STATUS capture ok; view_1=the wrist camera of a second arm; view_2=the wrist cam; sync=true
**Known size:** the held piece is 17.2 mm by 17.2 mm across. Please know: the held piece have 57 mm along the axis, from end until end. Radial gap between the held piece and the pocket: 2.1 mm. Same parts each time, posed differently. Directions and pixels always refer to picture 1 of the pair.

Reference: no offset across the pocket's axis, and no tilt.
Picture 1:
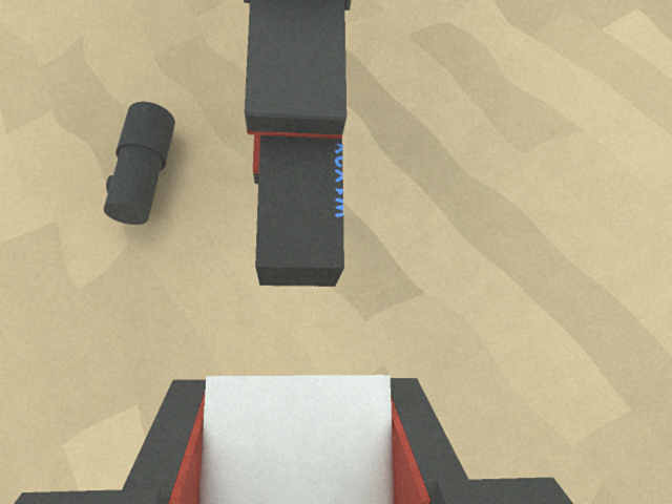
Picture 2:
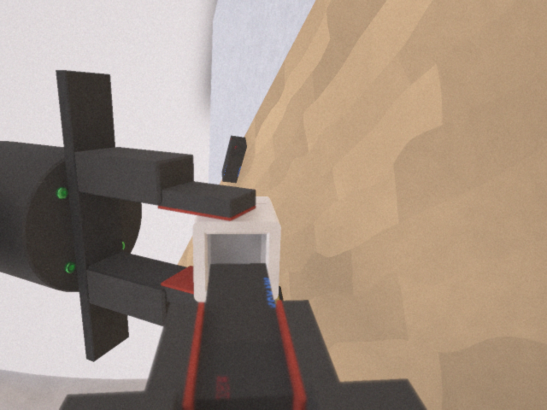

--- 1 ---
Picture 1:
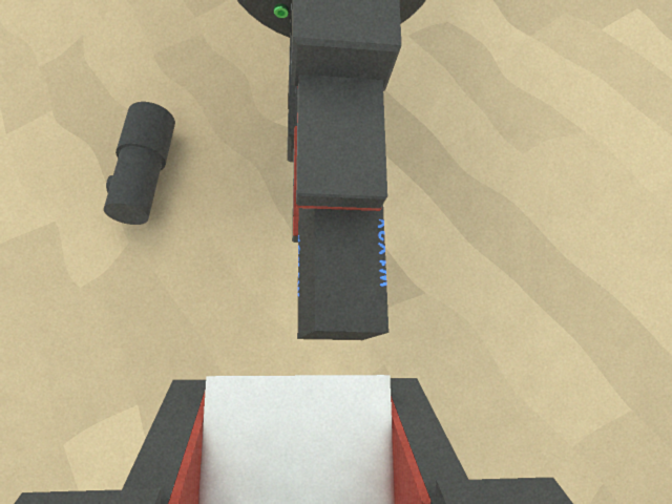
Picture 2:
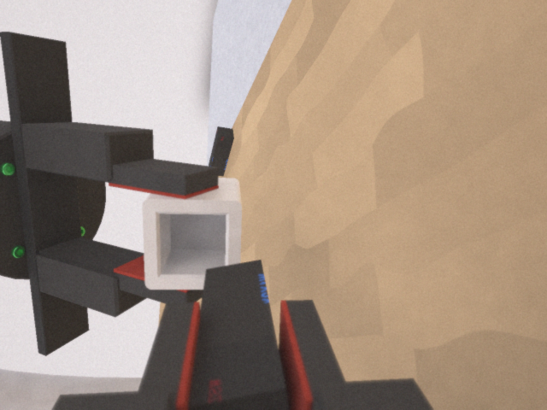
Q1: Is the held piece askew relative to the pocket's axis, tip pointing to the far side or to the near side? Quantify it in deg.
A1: 0°
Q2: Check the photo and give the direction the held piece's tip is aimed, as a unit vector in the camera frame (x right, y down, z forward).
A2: [0.01, 0.96, -0.28]

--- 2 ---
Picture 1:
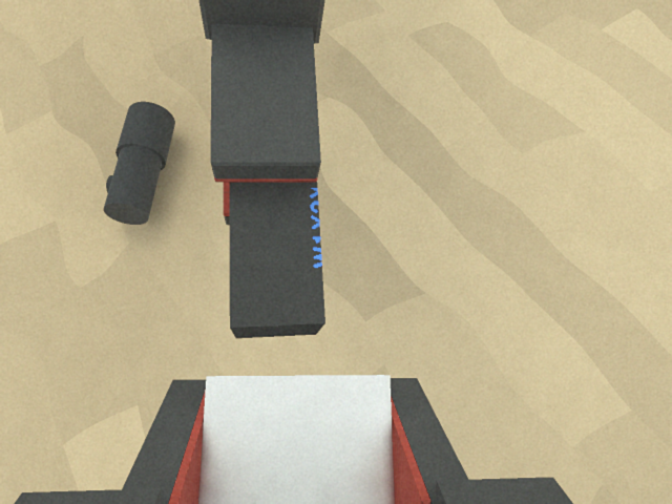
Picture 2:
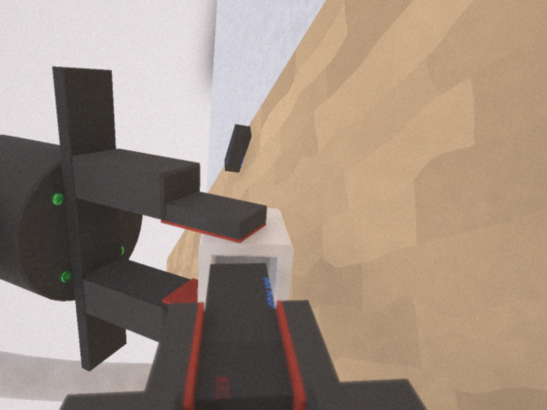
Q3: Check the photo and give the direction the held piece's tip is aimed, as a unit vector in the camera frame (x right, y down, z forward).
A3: [0.06, 0.96, -0.28]

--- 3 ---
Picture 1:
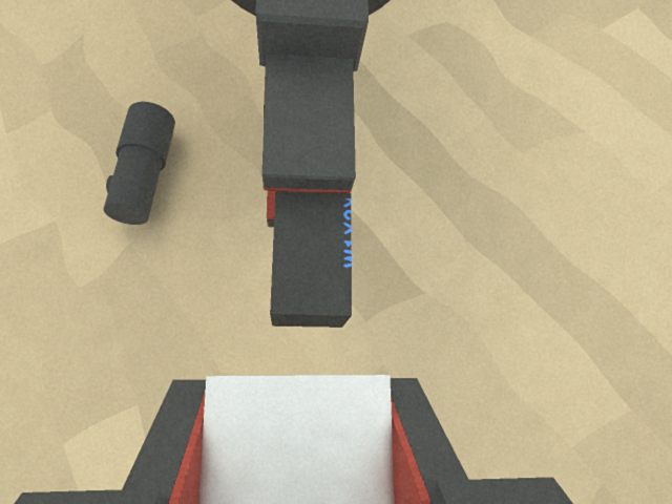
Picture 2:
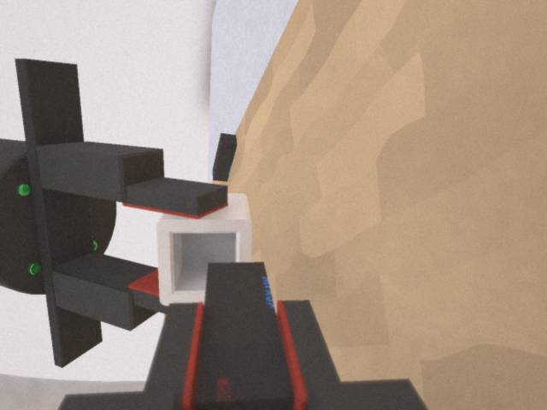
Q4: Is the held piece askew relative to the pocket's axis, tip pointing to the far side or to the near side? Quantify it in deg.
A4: Near side, 1°
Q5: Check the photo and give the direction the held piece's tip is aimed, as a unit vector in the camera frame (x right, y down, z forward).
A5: [0.00, 0.96, -0.29]

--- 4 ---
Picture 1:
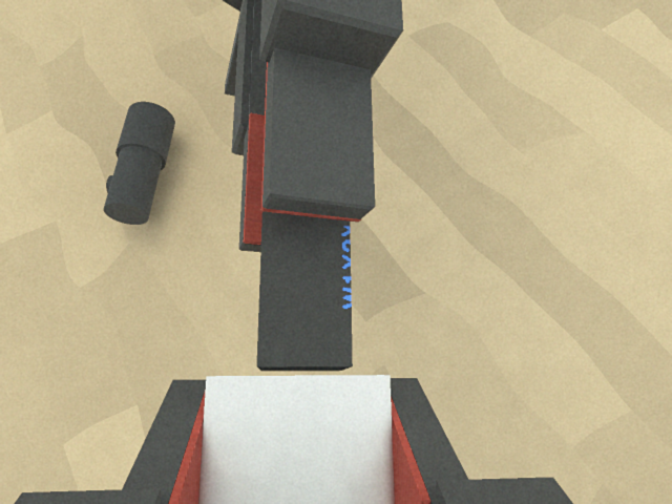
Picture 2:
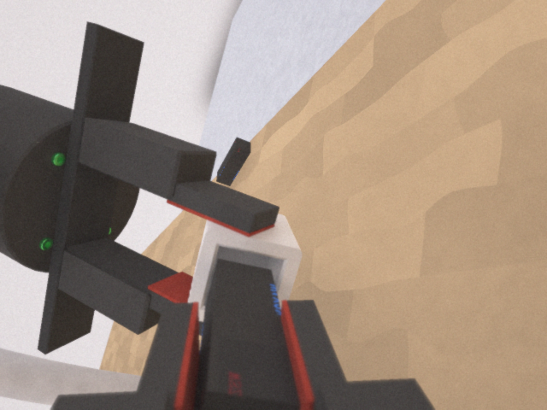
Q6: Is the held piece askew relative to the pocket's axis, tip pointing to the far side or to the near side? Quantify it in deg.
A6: 0°
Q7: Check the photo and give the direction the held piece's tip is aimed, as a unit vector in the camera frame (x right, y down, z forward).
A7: [0.01, 0.96, -0.28]

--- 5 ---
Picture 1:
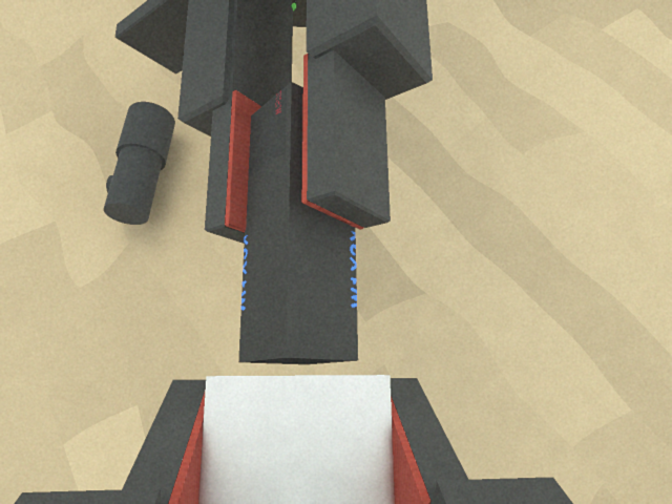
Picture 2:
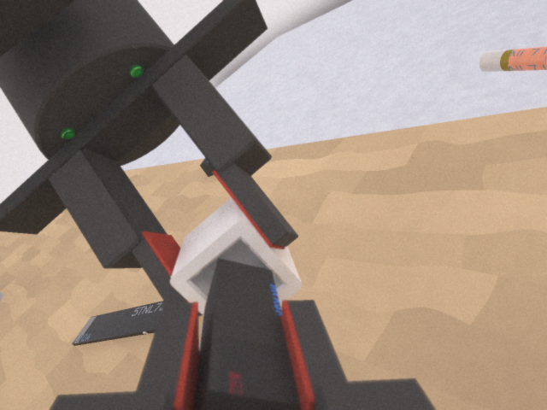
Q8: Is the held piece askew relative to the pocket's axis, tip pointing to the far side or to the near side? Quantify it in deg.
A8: 0°
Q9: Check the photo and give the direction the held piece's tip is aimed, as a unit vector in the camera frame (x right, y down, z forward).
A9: [0.01, 0.96, -0.28]
